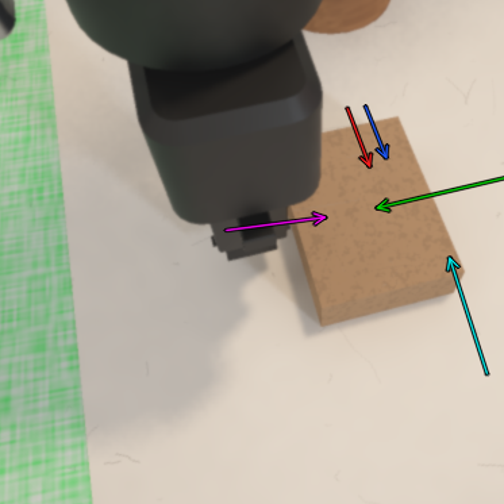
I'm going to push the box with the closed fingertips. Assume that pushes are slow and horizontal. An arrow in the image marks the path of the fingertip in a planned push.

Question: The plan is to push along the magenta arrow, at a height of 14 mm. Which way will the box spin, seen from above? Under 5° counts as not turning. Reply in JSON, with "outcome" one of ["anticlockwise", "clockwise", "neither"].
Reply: {"outcome": "neither"}
